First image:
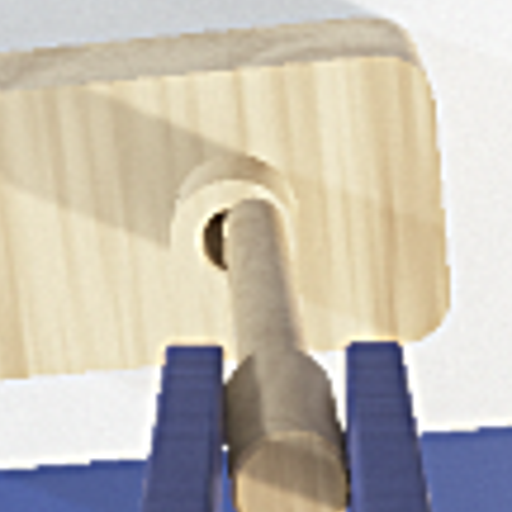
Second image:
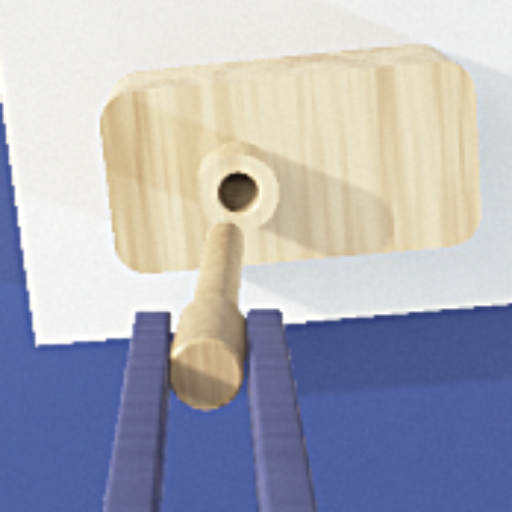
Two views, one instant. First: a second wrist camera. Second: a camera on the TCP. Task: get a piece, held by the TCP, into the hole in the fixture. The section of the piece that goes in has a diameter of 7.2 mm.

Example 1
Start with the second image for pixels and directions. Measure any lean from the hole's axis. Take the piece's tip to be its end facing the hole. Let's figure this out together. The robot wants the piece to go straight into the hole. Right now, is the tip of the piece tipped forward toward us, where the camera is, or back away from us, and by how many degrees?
Back away from us, 2.1 degrees.
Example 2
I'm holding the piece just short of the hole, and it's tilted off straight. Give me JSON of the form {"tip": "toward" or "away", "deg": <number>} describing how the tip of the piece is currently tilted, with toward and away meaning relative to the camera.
{"tip": "away", "deg": 2.1}
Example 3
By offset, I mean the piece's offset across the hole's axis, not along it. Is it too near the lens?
No
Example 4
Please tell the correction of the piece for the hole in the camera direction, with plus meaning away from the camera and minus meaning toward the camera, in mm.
-5.4 mm
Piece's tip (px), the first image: [254, 227]
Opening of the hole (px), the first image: [233, 241]
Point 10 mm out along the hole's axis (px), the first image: [231, 269]
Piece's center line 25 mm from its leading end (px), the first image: [266, 311]
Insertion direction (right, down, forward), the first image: [0.03, -0.23, 0.97]
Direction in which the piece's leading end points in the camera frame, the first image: [-0.03, -0.26, 0.97]
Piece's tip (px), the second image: [225, 240]
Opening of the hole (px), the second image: [238, 193]
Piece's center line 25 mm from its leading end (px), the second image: [218, 283]
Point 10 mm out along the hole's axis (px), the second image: [239, 208]
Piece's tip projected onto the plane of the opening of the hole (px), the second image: [224, 221]
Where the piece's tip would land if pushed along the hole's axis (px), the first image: [255, 197]
